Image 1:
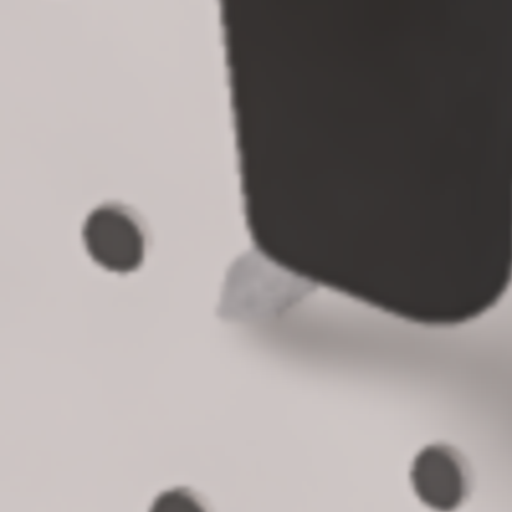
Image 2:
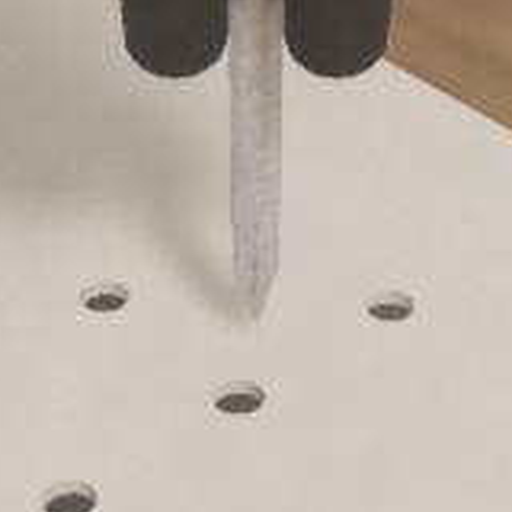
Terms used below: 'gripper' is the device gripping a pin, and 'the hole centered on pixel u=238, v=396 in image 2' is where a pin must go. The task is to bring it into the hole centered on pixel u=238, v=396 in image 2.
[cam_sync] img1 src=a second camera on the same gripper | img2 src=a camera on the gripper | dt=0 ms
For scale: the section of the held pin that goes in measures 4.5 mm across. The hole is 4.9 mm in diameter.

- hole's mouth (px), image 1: (117, 237)
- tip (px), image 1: (220, 313)
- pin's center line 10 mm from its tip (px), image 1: (275, 273)
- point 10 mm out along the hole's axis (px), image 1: (167, 193)
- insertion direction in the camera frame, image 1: [-0.42, 0.14, 0.90]
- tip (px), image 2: (255, 319)
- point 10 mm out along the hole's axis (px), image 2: (237, 313)
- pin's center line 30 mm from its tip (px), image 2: (255, 47)
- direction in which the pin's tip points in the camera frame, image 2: [0.00, 0.76, 0.65]
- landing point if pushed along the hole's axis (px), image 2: (255, 339)
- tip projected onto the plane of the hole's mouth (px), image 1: (207, 323)
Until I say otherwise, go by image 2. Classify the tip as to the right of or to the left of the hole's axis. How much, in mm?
right, 1.7 mm
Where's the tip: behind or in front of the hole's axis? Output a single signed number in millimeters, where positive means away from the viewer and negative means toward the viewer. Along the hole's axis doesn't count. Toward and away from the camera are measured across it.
8.2
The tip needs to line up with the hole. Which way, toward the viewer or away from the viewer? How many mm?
toward, 8.2 mm
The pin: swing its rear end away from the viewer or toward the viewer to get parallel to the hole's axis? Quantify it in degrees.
0 deg
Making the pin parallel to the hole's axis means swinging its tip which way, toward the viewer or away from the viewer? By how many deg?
0 deg
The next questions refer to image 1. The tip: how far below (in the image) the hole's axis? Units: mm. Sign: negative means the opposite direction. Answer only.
5.2
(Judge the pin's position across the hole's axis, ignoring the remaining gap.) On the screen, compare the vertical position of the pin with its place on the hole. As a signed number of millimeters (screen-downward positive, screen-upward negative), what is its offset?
+5.2 mm
